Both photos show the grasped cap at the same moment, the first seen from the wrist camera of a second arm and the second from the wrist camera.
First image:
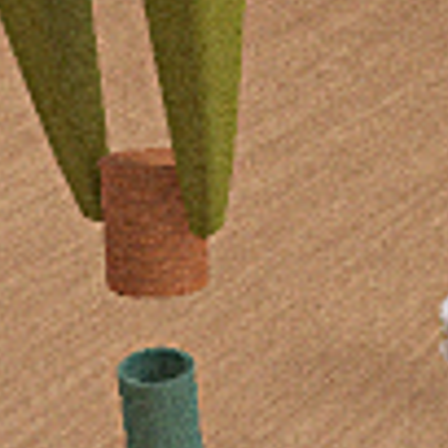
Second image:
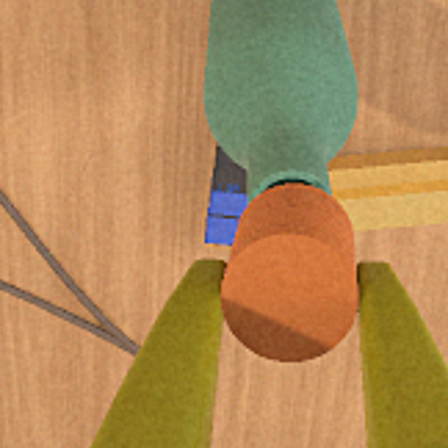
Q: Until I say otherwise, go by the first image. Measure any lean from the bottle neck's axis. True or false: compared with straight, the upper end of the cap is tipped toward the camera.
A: False

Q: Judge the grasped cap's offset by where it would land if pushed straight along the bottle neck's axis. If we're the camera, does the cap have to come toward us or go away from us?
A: toward us

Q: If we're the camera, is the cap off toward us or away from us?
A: away from us

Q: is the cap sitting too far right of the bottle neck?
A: yes

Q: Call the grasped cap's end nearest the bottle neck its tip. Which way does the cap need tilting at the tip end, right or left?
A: Right
